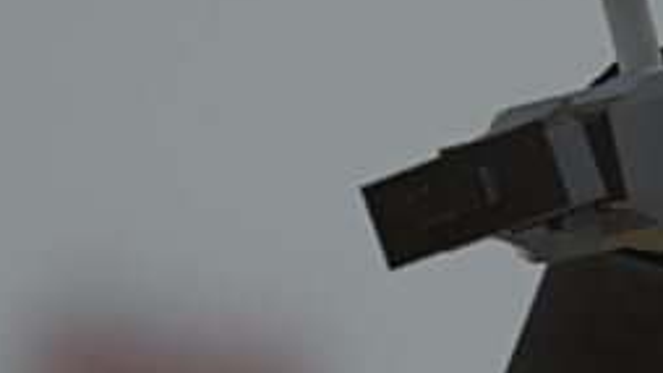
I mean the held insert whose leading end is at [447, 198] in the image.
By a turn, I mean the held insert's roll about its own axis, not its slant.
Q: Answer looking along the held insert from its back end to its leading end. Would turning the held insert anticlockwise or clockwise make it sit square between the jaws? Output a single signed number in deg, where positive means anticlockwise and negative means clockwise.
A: +7.5
